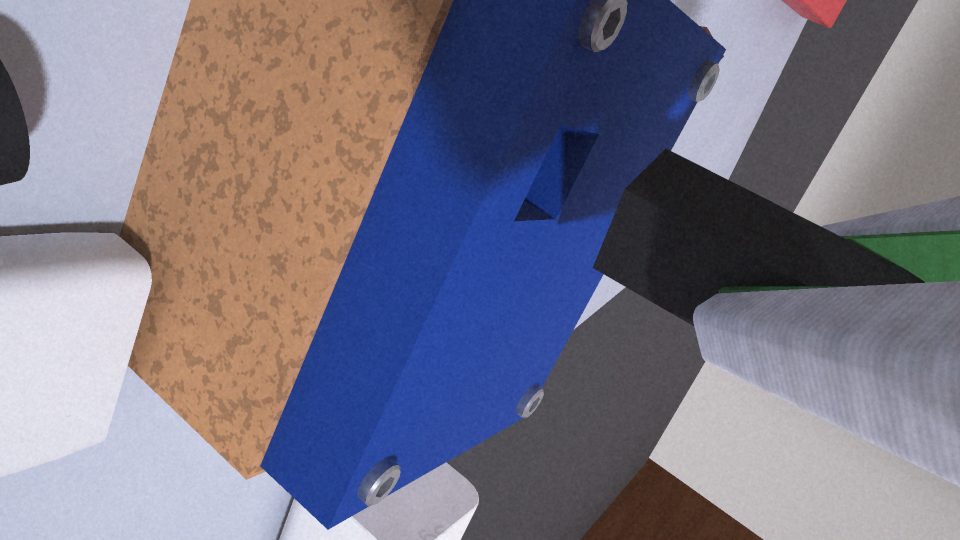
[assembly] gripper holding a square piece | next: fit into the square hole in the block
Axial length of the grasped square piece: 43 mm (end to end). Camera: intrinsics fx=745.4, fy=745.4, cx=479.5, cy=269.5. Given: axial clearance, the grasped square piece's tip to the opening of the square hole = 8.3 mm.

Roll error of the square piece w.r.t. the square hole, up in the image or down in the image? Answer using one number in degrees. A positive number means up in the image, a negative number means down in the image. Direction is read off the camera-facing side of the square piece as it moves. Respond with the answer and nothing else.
-25

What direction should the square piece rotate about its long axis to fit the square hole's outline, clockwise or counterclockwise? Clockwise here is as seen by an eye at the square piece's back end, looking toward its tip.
Clockwise

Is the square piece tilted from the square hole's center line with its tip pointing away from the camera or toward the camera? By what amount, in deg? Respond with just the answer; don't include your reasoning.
6° toward

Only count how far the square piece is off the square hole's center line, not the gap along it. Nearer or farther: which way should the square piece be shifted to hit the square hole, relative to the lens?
Nearer

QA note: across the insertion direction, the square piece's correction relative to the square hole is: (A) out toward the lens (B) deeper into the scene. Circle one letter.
A

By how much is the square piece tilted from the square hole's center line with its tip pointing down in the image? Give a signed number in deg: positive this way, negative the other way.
1

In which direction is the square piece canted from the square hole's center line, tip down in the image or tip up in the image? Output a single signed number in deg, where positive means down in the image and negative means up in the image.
1
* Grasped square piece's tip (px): (629, 208)
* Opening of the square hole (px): (558, 176)
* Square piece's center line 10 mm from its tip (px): (710, 251)
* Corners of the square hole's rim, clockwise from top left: (560, 125), (599, 134), (555, 219), (513, 221)
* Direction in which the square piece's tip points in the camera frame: [-0.81, -0.50, 0.30]
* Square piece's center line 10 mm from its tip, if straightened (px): (708, 252)
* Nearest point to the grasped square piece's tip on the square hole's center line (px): (619, 211)
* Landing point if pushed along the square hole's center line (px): (569, 173)
